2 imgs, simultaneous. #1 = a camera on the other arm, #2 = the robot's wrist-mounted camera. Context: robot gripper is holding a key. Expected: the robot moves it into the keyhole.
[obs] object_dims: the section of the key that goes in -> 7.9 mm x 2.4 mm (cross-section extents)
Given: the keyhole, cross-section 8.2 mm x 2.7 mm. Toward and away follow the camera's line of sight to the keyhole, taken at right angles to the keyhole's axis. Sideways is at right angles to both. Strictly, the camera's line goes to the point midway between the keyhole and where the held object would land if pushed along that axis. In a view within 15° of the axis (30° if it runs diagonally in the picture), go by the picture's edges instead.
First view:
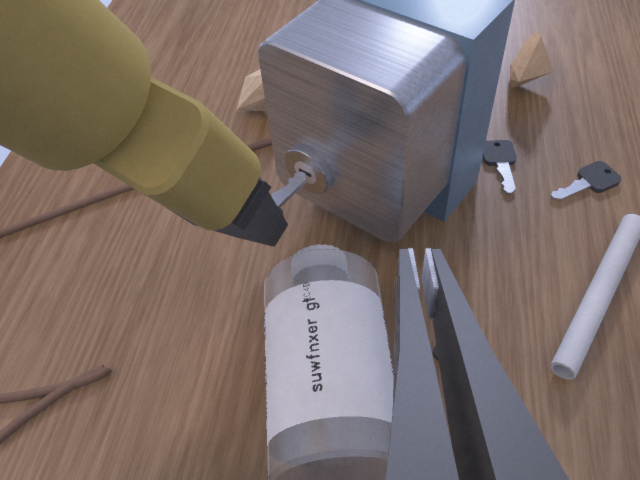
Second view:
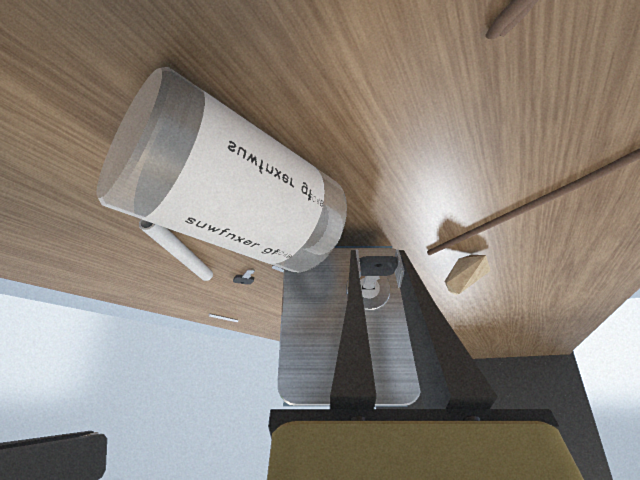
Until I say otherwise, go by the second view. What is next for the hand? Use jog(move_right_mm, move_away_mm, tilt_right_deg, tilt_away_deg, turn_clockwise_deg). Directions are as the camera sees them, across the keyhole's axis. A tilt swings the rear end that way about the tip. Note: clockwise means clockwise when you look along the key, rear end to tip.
jog(-0.1, 0.0, 0, 0, 0)
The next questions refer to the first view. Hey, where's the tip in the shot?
[303, 174]
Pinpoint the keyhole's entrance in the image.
[305, 172]
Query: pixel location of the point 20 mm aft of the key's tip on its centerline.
[278, 198]
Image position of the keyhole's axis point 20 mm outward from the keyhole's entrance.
[280, 196]
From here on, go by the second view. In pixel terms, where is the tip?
[368, 287]
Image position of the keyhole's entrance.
[368, 287]
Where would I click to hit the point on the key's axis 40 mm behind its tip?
[378, 263]
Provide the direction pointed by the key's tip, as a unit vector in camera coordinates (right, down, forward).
[0.00, 0.43, 0.90]
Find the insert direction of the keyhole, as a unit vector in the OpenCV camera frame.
[0.00, 0.42, 0.91]
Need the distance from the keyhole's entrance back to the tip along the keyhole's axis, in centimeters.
0.12 cm
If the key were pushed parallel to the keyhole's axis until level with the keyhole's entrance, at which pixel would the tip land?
[368, 287]
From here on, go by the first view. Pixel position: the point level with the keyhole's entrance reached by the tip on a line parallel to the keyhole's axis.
[305, 172]
